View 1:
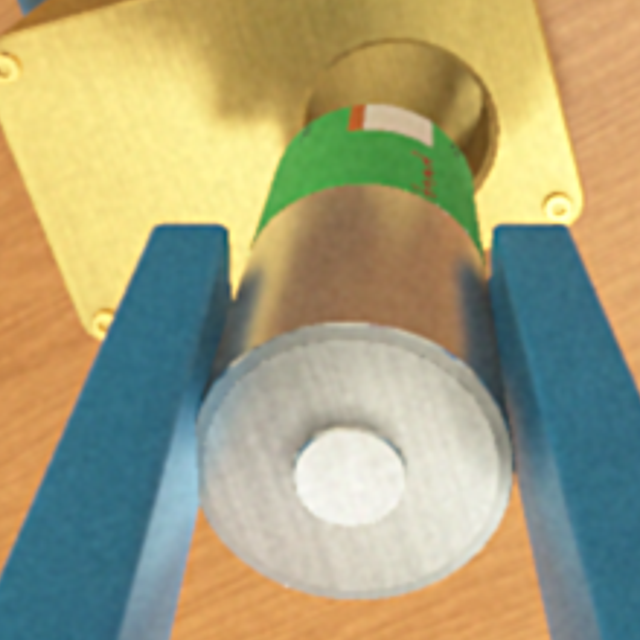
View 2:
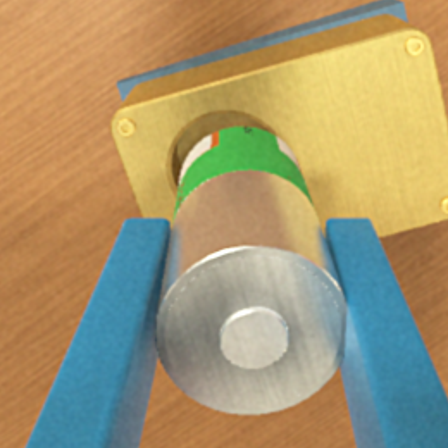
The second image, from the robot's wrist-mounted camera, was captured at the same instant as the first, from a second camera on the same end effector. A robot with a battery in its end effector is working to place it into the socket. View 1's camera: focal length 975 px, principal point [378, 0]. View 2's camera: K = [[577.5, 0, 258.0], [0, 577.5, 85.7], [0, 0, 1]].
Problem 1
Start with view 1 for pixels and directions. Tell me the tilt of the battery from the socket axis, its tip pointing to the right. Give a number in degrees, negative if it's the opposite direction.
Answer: 2
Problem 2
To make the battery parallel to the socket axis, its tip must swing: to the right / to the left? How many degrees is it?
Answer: Left, 2°
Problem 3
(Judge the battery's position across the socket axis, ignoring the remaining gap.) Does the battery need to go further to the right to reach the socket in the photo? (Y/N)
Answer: Y
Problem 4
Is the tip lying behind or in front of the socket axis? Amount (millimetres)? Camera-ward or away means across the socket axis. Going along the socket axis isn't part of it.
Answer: Behind, 3 mm
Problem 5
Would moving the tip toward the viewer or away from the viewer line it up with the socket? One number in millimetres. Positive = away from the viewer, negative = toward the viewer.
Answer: -3
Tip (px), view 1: [372, 199]
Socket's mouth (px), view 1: [396, 136]
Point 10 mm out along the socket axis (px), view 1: [398, 158]
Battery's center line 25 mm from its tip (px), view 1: [365, 281]
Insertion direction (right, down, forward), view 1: [0.00, -0.25, 0.97]
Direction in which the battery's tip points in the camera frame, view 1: [0.03, -0.25, 0.97]
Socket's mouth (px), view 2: [227, 168]
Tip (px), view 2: [241, 184]
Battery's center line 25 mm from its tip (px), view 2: [245, 229]
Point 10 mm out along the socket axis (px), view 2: [226, 181]
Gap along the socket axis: 19 mm
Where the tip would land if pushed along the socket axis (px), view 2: [241, 158]
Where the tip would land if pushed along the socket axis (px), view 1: [372, 153]
